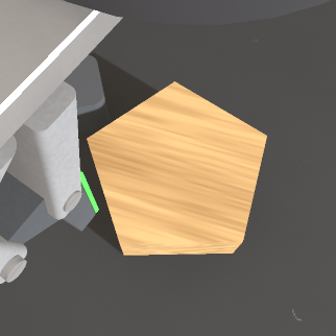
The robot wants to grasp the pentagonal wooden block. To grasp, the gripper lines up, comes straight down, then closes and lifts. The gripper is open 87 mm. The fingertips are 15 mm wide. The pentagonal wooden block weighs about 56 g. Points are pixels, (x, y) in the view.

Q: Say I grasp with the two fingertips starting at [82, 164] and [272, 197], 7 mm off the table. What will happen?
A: It's held firmly, and lifts cleanly.
